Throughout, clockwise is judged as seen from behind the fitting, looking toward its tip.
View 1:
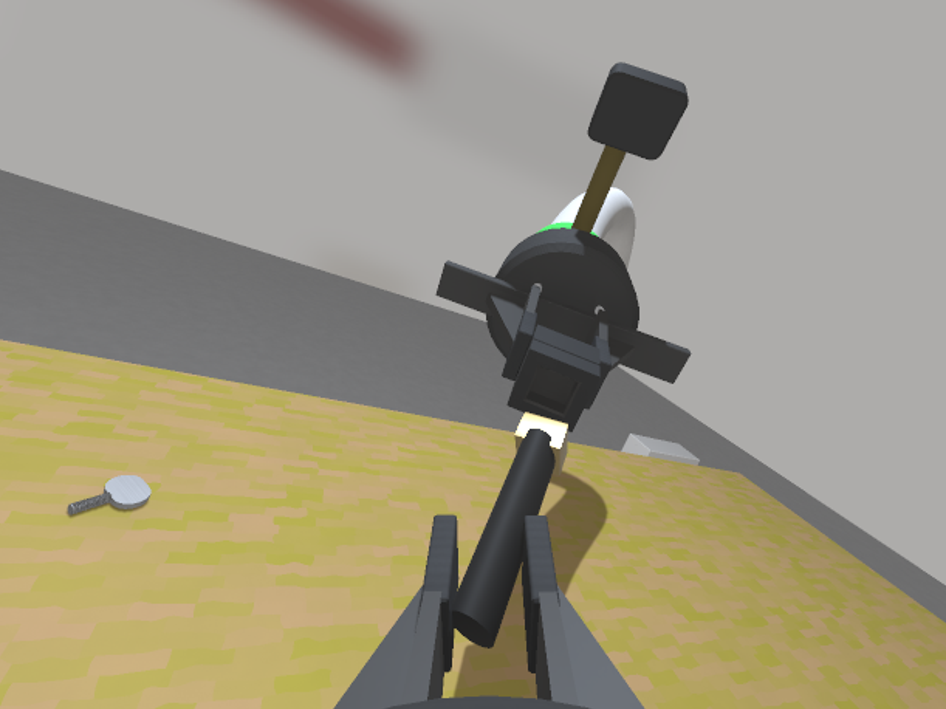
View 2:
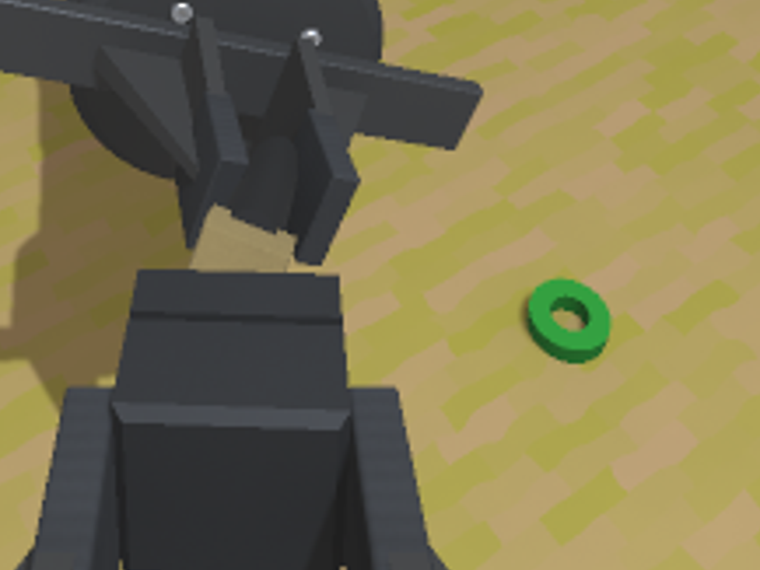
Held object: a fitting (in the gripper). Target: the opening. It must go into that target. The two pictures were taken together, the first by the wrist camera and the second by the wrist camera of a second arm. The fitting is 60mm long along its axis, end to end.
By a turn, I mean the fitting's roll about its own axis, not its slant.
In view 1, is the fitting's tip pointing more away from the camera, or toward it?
away

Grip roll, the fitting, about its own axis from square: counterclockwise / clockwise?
counterclockwise

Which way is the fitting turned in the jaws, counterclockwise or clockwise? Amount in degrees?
counterclockwise, 6°

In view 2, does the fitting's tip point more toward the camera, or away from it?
toward
